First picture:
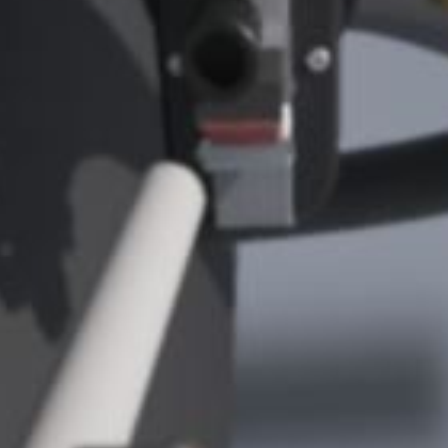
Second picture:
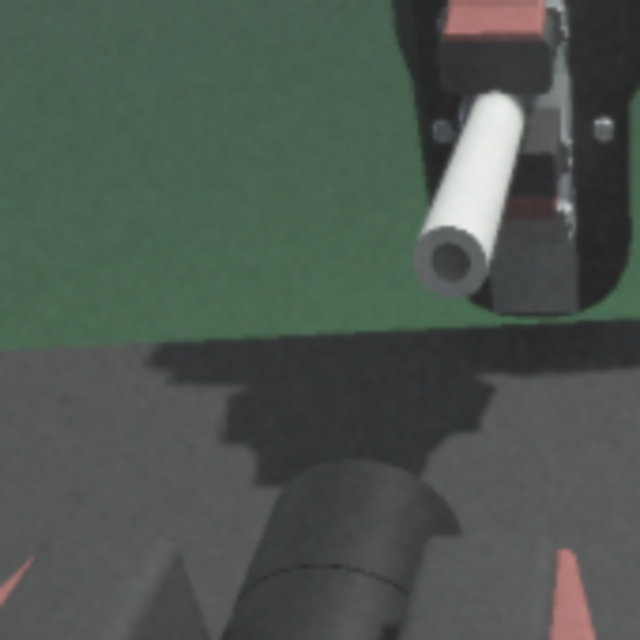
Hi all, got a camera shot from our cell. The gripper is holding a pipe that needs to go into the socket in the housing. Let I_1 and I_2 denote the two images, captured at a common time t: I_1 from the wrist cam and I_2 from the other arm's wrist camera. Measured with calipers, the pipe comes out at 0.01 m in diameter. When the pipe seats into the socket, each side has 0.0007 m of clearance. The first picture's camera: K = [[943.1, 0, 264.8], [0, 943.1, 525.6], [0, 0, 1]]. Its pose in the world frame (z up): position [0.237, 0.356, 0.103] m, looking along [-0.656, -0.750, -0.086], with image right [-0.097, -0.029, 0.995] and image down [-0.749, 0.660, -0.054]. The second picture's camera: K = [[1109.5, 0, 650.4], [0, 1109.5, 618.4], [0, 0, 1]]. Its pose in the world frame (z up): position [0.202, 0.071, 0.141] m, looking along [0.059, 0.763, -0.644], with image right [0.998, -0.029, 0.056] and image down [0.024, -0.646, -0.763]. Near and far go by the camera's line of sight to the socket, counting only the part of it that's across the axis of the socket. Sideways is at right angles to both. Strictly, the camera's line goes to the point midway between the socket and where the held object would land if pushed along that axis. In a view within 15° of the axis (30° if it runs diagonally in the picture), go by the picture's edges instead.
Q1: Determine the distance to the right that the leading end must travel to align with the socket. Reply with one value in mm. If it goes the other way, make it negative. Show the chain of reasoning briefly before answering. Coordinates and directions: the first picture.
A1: Leading end at (169, 197), socket at (219, 62)
Gap along the axis ≈ 67.3 mm
Pushed straight in, it lands at (202, 65)
Its miss has a component of 15.2 px to the left
Scale that way ≈ 5.01 px/mm
Offset = 15.2 / 5.01 = 3.0 mm
=> 3.0
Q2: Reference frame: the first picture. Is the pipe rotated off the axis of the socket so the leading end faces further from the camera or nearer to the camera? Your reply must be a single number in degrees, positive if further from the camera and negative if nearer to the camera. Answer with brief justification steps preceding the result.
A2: If it were straight, the pipe would be seen about 23° from end-on
It's seen about 24° from end-on
Its back end leans 24 - 23 = 1° further from the camera, so its leading end points nearer to the camera
=> -1
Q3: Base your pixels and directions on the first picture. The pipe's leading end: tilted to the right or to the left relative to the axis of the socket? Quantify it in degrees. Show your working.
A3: Leading end at (169, 197)
50 mm back along its center line: (99, 379)
If it were straight, that would be at (123, 379)
The difference has a component of 24.2 px to the left
At about 9.26 px/mm, that's 24.2 / 9.26 = 2.6 mm
Its back end leans asin(2.6 / 50) = 3° that way, so its leading end points to the right
=> 3 deg right
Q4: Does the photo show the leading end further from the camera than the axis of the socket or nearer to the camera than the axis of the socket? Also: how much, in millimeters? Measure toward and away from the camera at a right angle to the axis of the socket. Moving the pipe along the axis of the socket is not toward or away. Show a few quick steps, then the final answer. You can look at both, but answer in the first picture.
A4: The first picture: leading end at (169, 197), socket at (219, 62)
The second picture: leading end at (450, 262), socket at (369, 538)
Let g be the gap along the axis, d the offset away from the first picture's camera, and s the offset to the right in the first picture
s ≈ -3.0 mm
In the first picture it looks 19.6 mm out along the axis: 0.27 g + 0.96 d + 0.03 s = 19.6
In the second picture it looks 38.9 mm out along the axis: 0.62 g - 0.5 d + 0.61 s = 38.9
Solving: g = 67.0 mm, d = 1.7 mm
=> 1.7 mm further
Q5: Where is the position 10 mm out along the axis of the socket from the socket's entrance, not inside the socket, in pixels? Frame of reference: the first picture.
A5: (215, 77)
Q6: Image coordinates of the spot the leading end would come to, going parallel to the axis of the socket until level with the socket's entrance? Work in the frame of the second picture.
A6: (369, 568)
